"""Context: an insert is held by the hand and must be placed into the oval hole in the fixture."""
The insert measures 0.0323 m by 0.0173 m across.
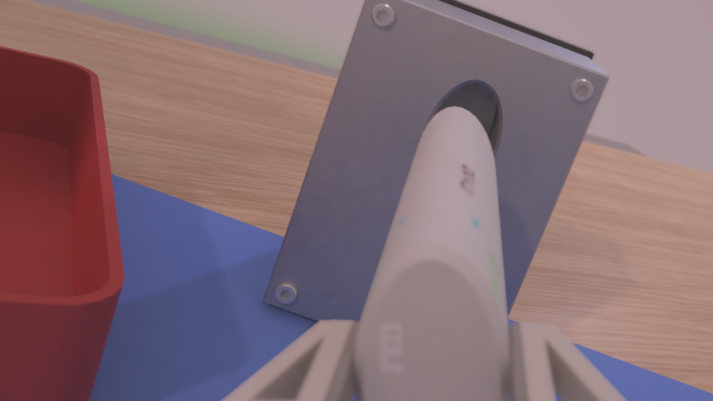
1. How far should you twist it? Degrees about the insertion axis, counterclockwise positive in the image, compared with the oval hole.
-20
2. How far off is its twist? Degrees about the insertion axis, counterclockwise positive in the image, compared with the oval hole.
+20
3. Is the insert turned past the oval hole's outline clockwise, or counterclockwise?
counterclockwise
